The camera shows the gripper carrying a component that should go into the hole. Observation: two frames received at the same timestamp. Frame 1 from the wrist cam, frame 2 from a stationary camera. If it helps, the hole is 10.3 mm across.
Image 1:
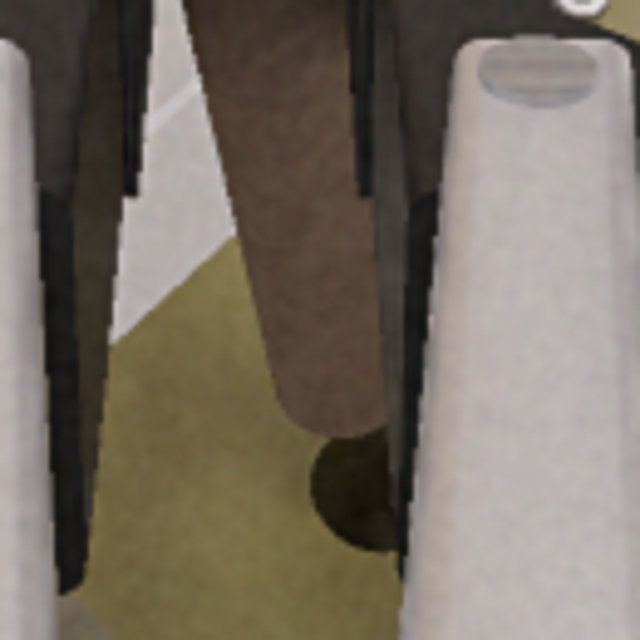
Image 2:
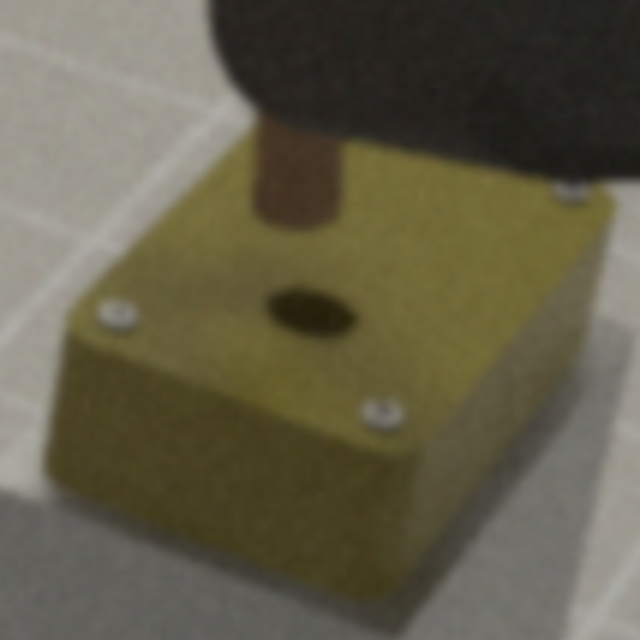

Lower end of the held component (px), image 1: (343, 376)
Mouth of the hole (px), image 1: (380, 485)
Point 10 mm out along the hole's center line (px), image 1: (385, 423)
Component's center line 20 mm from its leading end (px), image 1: (308, 207)
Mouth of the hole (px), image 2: (311, 313)
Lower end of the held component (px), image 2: (297, 209)
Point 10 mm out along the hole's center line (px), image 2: (327, 237)
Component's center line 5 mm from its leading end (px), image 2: (297, 169)
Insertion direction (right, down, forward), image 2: [-0.10, 0.86, 0.49]
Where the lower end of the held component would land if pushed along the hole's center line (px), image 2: (278, 302)
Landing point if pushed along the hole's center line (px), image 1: (339, 452)
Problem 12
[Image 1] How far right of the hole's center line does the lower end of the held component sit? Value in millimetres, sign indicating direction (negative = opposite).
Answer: -3.1
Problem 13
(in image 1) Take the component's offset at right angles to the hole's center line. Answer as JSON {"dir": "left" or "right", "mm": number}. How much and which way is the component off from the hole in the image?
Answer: {"dir": "left", "mm": 3.1}
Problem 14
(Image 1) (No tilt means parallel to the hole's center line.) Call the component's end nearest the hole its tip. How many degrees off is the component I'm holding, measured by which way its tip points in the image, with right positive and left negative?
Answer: 8°
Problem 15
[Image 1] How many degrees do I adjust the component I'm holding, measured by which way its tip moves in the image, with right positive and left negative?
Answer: -8°
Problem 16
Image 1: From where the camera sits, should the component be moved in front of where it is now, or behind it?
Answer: in front
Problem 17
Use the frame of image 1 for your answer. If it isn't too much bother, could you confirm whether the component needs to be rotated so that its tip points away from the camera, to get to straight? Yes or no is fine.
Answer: Yes
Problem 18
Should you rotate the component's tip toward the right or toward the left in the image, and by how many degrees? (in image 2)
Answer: Toward the left, 9°
